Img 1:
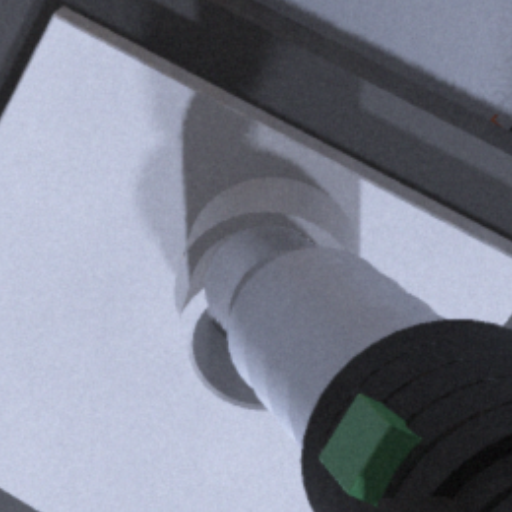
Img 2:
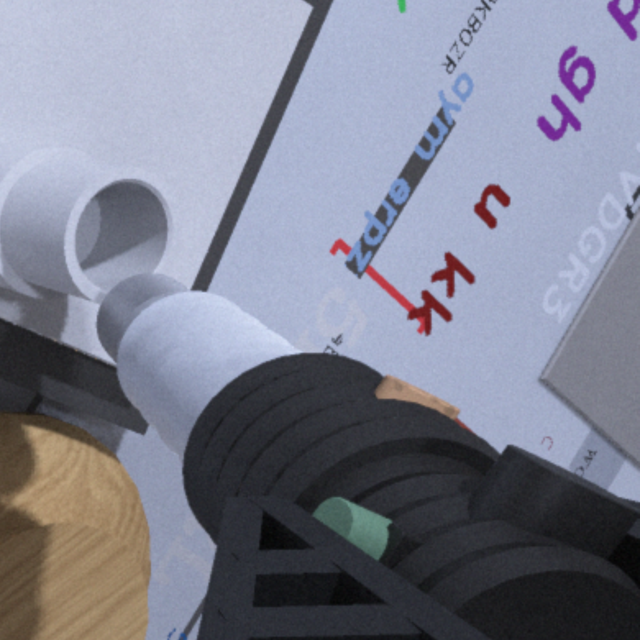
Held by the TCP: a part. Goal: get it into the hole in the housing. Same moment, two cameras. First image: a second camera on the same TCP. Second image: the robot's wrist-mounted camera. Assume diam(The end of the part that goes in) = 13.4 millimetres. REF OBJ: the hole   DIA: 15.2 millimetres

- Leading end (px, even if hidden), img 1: (262, 281)
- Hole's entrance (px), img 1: (257, 348)
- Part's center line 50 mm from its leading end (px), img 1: (475, 483)
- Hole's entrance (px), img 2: (124, 237)
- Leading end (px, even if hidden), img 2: (144, 319)
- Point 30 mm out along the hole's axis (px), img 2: (297, 272)
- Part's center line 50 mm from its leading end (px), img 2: (329, 489)
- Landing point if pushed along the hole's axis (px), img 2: (122, 312)
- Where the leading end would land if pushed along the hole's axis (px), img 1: (265, 266)
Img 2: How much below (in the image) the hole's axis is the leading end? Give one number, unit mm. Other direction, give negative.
10.0
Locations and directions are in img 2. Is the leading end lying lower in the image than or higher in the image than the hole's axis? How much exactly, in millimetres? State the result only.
Lower, 10.0 mm
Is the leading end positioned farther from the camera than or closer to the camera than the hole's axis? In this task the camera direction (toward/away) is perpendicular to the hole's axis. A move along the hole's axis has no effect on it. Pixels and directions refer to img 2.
Farther
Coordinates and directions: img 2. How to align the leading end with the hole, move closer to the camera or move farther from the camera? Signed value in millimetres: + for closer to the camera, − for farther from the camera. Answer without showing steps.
3.1
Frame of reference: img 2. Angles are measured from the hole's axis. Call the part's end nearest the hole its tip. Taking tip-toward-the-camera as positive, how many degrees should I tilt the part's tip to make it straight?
18 degrees
